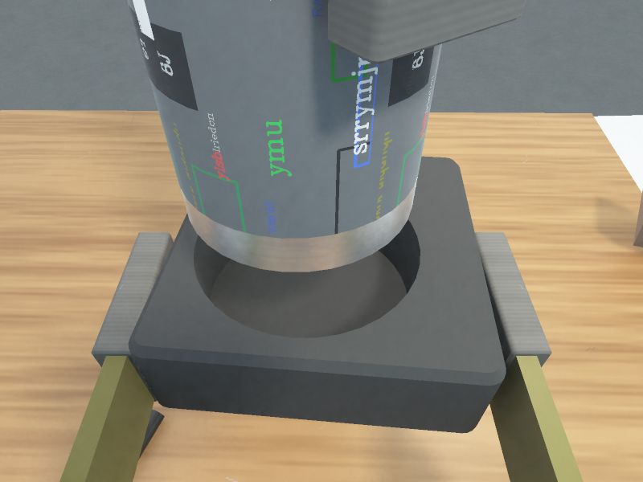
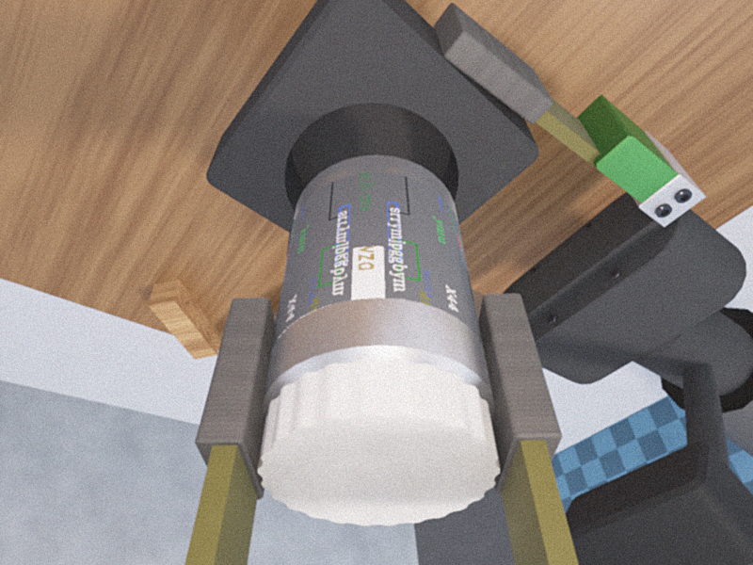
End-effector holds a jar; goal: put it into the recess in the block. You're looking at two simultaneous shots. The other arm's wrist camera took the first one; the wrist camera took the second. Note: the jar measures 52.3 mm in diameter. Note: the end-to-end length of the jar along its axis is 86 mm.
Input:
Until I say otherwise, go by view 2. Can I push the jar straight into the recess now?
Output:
Yes. It's lined up and straight, so guide it straight in.
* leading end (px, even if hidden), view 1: (300, 195)
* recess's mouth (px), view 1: (307, 242)
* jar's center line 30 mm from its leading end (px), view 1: (295, 72)
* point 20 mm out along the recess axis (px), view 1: (305, 183)
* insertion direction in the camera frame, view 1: [0.00, 0.71, 0.70]
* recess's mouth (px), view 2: (371, 185)
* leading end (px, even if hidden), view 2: (375, 222)
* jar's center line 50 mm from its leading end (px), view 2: (377, 342)
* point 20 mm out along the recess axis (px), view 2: (372, 220)
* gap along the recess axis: 18.0 mm
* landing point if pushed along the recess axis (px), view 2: (375, 191)
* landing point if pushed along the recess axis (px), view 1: (302, 248)

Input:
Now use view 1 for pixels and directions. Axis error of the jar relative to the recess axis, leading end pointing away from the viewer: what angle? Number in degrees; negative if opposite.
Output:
0
